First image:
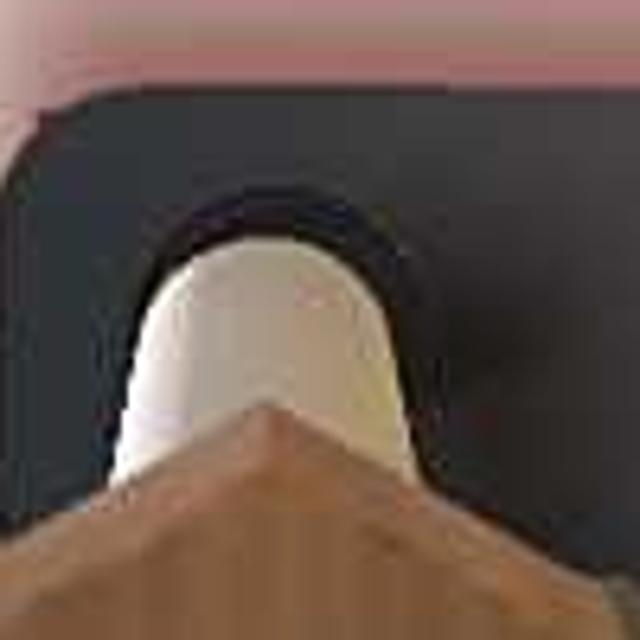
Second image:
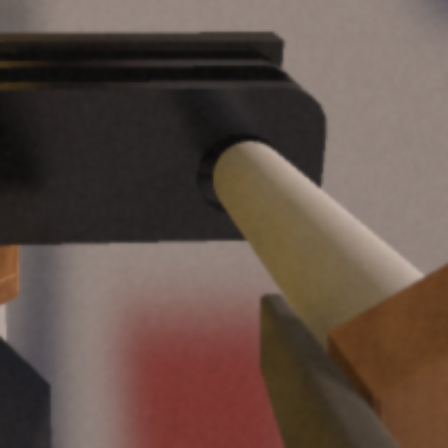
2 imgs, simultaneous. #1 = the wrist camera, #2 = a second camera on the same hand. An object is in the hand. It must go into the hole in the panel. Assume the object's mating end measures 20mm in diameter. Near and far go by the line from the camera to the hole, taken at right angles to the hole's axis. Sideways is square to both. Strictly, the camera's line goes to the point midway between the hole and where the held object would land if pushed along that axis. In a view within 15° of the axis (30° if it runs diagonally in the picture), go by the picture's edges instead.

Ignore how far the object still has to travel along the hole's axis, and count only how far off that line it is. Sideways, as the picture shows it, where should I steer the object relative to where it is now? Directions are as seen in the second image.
Further left

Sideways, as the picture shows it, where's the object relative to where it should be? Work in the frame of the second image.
Too far right

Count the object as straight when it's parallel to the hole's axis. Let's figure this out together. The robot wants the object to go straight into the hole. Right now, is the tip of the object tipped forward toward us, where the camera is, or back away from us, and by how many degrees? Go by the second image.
Back away from us, 12 degrees.

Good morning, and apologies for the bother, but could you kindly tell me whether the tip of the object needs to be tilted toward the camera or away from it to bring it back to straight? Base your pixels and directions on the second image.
Toward
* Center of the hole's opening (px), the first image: (276, 335)
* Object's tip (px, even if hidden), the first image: (264, 357)
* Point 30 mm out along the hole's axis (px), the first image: (252, 330)
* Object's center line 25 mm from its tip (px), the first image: (264, 431)
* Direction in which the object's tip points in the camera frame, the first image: [0.02, -0.33, 0.94]
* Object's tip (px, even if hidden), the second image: (248, 176)
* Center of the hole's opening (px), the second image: (240, 174)
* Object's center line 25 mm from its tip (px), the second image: (277, 209)
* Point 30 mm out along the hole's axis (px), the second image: (280, 240)
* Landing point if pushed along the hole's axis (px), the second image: (242, 168)
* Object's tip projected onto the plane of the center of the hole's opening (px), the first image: (268, 357)

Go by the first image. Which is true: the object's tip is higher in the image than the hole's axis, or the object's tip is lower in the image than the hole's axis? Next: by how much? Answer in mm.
Lower, 2 mm

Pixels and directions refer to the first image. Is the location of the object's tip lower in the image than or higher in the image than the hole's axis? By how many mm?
Lower, 2 mm

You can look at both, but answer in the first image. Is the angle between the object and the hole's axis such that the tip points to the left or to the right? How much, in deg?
Left, 3°

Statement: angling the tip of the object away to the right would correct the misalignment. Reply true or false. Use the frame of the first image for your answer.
true
